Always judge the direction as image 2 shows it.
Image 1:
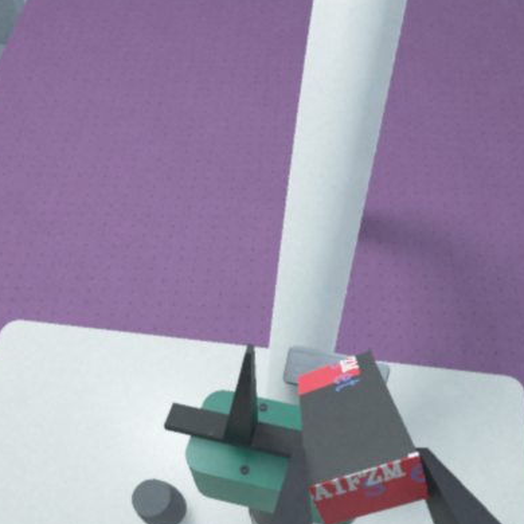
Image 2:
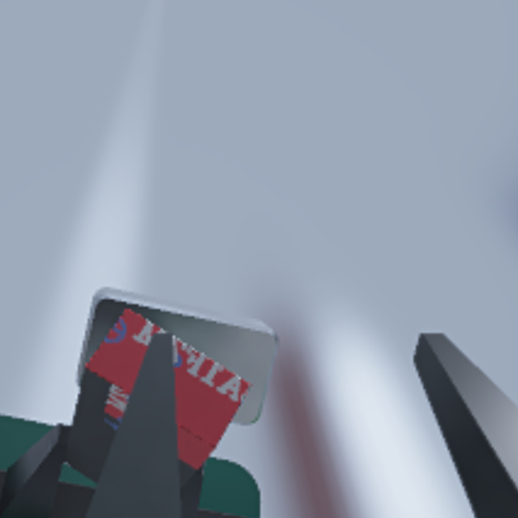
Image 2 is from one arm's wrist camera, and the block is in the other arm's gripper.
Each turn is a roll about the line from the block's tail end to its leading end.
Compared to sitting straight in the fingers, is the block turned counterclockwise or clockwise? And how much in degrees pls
Clockwise, 21.9 degrees
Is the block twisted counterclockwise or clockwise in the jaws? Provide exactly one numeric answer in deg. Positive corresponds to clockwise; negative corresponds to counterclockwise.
+21.9
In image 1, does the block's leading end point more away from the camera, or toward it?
Away
